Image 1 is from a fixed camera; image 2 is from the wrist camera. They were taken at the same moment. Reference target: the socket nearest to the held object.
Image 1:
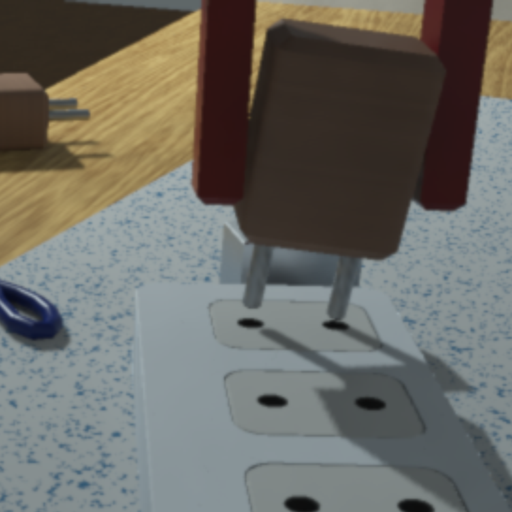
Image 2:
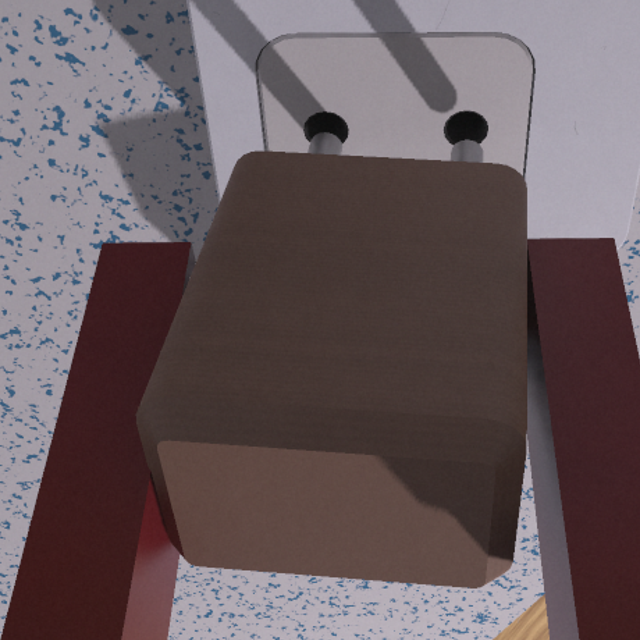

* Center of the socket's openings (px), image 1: (293, 324)
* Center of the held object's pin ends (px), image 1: (293, 311)
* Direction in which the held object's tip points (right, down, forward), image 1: [-0.13, 0.87, 0.48]
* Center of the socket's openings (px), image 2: (396, 130)
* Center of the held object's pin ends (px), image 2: (397, 147)
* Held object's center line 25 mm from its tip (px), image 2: (375, 267)
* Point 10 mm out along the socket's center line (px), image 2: (396, 173)
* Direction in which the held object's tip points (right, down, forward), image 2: [0.08, -0.65, 0.76]
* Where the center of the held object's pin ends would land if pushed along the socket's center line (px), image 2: (396, 136)
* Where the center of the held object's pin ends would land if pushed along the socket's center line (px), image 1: (292, 322)
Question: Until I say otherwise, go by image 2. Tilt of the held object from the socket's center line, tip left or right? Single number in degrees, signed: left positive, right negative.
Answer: -6
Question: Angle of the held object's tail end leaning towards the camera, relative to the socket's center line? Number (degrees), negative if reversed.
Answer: +1
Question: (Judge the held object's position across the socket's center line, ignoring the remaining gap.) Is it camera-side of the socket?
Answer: No.
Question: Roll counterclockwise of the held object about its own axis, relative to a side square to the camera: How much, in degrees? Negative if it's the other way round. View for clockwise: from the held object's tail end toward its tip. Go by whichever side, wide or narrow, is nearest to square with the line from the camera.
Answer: +9
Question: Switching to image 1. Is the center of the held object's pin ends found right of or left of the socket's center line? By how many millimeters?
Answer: 0.3 mm left
